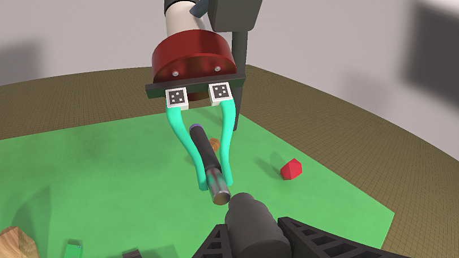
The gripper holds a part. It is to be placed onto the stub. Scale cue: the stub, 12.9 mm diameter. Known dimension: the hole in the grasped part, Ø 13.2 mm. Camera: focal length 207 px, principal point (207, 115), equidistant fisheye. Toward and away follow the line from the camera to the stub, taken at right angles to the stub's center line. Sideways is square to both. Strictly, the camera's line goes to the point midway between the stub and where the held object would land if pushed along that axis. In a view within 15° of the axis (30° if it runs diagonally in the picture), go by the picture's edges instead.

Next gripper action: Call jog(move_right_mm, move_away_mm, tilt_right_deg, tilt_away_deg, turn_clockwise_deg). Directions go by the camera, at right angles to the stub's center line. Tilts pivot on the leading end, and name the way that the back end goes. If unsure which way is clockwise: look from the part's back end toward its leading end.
jog(-10.2, -7.8, 3, 19, 0)
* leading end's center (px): (241, 204)
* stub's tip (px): (222, 199)
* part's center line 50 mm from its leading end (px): (258, 249)
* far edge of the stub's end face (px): (224, 204)
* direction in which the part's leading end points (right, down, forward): [0.00, 0.00, 1.00]
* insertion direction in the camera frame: [-0.18, -0.28, 0.94]
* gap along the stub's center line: 4.5 mm
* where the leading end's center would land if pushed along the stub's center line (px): (239, 200)
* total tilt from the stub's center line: 19°
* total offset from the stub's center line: 12.8 mm
